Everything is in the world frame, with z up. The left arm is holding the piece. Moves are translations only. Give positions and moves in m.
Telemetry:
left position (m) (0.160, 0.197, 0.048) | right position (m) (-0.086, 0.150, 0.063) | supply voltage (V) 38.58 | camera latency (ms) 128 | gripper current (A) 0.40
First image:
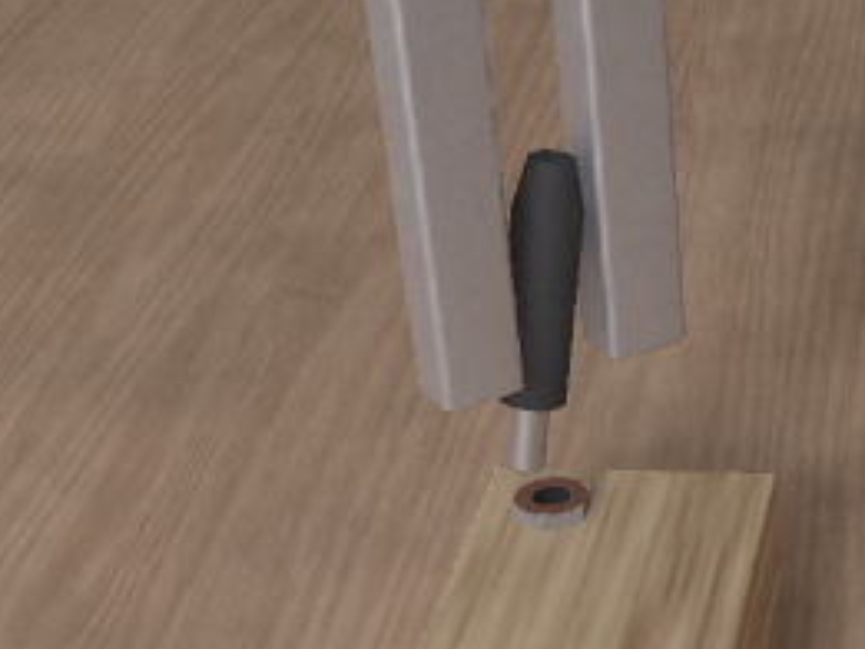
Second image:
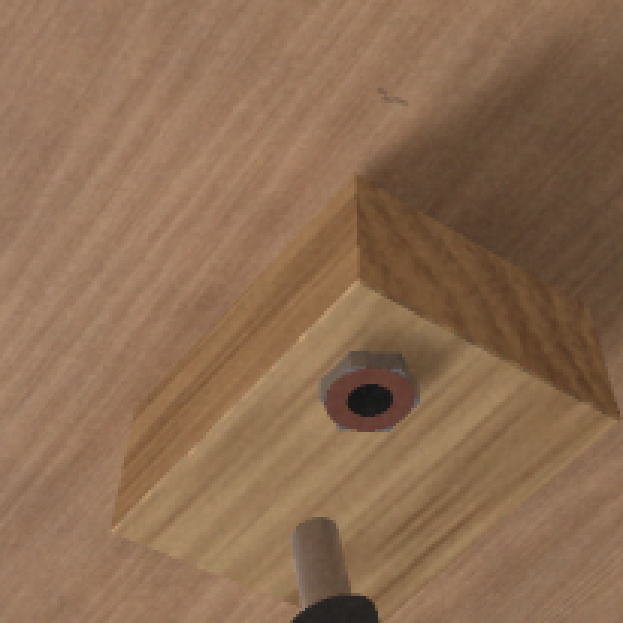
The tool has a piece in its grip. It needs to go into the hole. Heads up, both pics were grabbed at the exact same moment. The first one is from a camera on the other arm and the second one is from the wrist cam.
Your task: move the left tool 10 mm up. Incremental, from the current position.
(0.000, 0.000, 0.010)
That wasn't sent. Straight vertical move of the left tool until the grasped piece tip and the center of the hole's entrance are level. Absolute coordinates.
(0.160, 0.197, 0.038)
